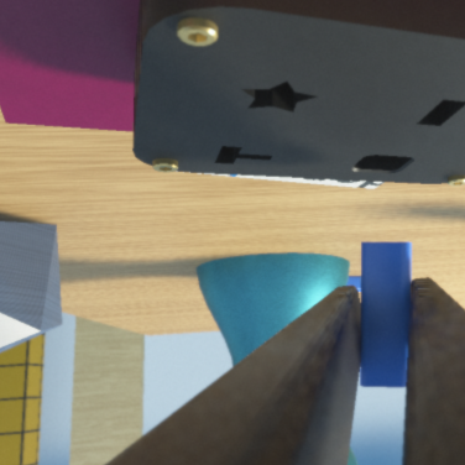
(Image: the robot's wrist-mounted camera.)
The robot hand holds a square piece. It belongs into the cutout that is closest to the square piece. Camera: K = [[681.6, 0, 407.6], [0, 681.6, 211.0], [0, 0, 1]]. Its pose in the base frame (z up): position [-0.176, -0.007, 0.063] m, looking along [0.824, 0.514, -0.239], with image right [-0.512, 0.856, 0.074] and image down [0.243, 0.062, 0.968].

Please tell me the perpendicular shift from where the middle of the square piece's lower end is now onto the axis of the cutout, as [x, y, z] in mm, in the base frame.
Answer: [-1.3, -0.5, 0.0]

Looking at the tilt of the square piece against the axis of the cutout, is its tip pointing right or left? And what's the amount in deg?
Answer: 4 degrees right

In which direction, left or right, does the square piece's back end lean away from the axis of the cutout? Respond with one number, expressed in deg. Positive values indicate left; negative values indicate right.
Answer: 4

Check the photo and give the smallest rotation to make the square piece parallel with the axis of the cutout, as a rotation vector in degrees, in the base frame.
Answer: [2, -11, 0]

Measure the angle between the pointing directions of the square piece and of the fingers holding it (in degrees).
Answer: 74

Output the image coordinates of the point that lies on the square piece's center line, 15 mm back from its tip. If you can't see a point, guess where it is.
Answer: (386,323)

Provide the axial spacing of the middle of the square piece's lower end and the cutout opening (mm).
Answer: 14.9

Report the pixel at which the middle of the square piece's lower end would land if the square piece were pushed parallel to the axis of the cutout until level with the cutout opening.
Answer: (381,166)

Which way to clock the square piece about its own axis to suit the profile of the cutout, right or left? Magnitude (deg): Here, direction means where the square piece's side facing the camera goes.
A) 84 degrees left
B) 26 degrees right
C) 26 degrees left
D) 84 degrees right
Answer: B

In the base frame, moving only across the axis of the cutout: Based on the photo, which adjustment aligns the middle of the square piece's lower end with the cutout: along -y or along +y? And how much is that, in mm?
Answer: 0.5 mm -y

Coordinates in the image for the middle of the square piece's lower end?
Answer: (386,242)

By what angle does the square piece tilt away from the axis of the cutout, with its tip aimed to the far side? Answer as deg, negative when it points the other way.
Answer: -10

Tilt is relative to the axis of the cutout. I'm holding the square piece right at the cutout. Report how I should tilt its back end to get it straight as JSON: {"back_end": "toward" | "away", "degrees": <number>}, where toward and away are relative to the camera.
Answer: {"back_end": "toward", "degrees": 10}

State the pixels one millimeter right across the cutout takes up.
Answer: 5.2

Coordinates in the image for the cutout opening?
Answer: (382,164)
